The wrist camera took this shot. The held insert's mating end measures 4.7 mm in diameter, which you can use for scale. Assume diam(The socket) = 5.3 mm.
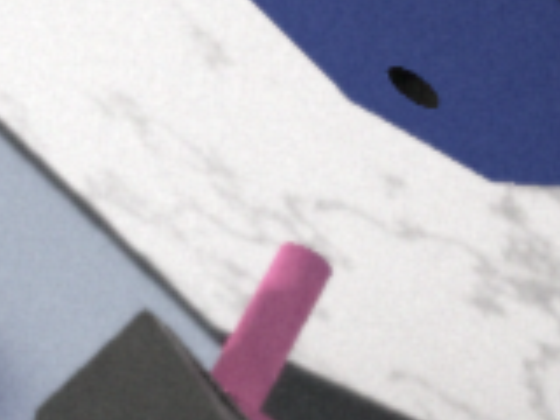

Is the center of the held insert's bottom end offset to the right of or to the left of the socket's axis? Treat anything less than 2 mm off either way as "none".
none

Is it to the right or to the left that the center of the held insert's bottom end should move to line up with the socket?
Left

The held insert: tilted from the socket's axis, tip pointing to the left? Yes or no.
Yes

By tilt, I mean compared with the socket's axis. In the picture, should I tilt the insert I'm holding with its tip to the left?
No

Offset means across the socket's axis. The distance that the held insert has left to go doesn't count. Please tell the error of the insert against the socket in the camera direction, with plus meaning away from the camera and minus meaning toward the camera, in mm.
-3.3 mm

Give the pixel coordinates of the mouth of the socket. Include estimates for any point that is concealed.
(413, 87)

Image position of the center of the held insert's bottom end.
(307, 258)

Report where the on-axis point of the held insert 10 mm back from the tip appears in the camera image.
(248, 365)

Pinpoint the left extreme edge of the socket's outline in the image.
(388, 69)

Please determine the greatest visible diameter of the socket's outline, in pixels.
62 px

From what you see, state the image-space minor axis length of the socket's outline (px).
25 px

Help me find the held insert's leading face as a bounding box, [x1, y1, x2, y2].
[281, 240, 333, 275]

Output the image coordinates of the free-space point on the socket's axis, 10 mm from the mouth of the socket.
(350, 177)

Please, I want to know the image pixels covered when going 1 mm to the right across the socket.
11.8

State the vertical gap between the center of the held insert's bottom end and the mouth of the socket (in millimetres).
18.7 mm

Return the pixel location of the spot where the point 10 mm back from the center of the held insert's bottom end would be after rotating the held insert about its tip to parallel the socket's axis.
(233, 358)

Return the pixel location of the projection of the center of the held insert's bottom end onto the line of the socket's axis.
(291, 259)

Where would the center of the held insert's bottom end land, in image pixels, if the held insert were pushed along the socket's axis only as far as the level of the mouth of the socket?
(431, 80)

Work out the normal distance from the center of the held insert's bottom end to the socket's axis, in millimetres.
3.4 mm
